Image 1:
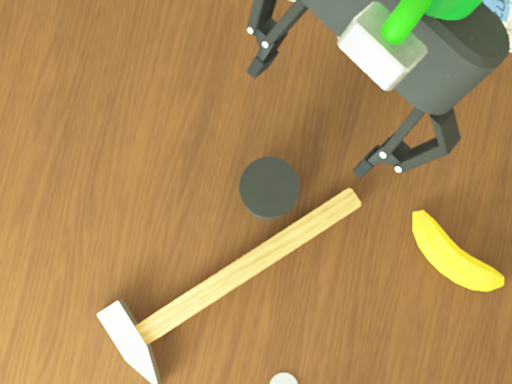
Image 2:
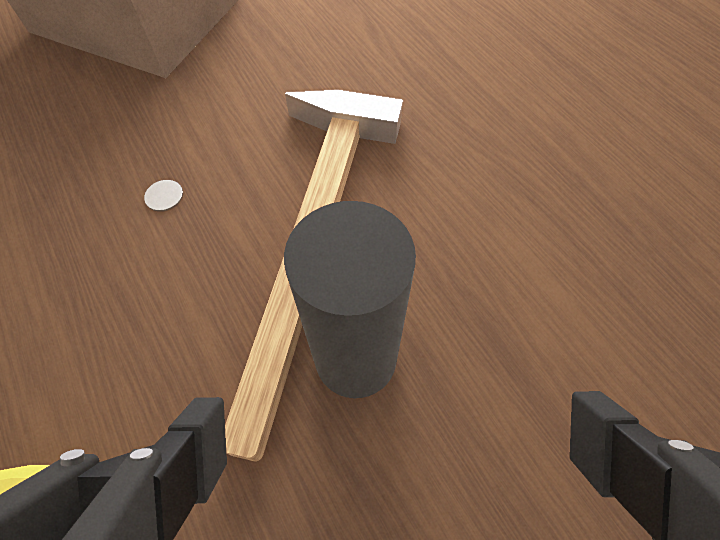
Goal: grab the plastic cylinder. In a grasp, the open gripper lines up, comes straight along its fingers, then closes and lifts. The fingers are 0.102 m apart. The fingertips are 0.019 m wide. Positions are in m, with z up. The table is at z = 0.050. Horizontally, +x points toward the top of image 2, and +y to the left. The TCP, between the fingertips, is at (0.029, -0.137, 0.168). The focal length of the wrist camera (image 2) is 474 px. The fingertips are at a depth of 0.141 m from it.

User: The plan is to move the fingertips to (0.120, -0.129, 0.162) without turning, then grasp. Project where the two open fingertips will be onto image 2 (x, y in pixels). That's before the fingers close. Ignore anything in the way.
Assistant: (240, 196) and (496, 192)

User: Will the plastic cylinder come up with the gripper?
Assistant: No
